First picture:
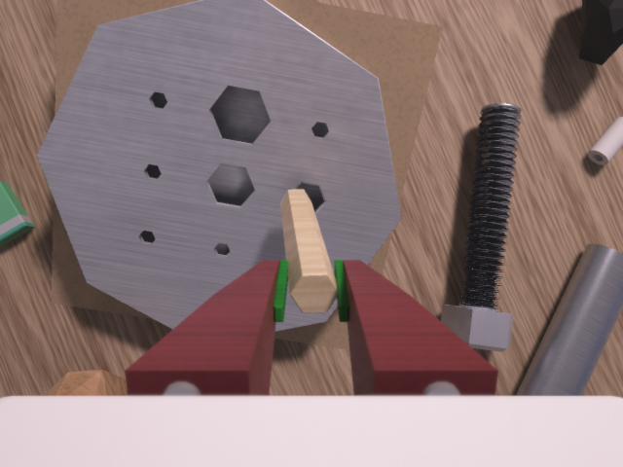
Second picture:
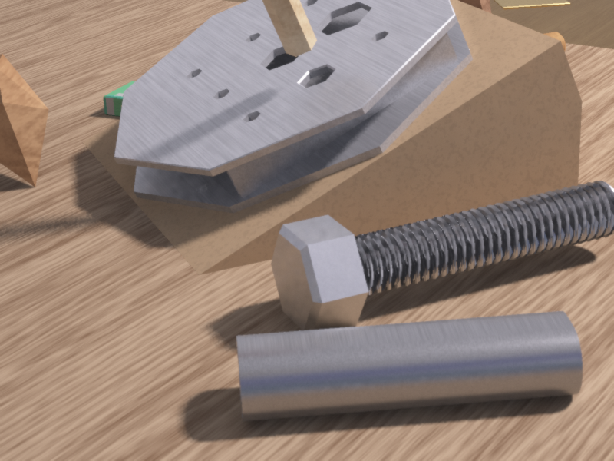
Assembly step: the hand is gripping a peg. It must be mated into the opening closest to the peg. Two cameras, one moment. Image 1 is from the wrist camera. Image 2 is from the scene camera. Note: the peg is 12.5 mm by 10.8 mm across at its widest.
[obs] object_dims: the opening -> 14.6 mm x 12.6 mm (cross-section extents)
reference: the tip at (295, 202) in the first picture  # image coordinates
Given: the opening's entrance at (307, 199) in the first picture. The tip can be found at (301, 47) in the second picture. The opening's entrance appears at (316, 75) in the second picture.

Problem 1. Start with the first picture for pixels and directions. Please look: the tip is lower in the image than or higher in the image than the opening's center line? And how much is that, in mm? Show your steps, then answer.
Tip at (295, 202), opening at (307, 199)
Gap along the axis ≈ 11.0 mm
Pushed straight in, it lands at (296, 195)
Its miss has a component of 4.0 px toward the top of the picture
Scale that way ≈ 2.31 px/mm
Offset = 4.0 / 2.31 = 1.7 mm
So: Higher, 1.7 mm

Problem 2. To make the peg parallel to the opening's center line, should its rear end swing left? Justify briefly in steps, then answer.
Tip at (295, 202)
50 mm back along its center line: (305, 248)
If it were straight, that would be at (291, 245)
The difference has a component of 14.2 px right
At about 3.26 px/mm, that's 14.2 / 3.26 = 4.4 mm
Its rear end leans asin(4.4 / 50) = 5° that way, so its tip points left
So: Yes

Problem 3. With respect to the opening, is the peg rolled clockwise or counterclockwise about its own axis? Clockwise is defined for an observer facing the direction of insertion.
Counterclockwise

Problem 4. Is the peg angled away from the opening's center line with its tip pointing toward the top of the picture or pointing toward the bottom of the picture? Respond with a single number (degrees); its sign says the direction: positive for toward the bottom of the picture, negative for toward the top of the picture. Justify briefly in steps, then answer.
Tip at (295, 202)
50 mm back along its center line: (305, 248)
If it were straight, that would be at (291, 245)
The difference has a component of 2.5 px toward the bottom of the picture
At about 3.05 px/mm, that's 2.5 / 3.05 = 0.8 mm
Its rear end leans asin(0.8 / 50) = 1° that way, so its tip points toward the top of the picture
So: -1
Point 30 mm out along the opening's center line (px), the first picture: (306, 220)
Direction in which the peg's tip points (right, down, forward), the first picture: [-0.09, -0.34, 0.94]
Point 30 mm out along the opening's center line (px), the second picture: (284, 7)
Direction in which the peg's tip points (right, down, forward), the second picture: [0.36, 0.73, 0.58]
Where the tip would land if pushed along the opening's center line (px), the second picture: (313, 71)

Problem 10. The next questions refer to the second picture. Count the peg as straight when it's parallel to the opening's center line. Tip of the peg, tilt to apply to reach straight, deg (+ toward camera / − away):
5°

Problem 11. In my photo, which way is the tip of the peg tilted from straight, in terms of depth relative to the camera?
Away from the camera
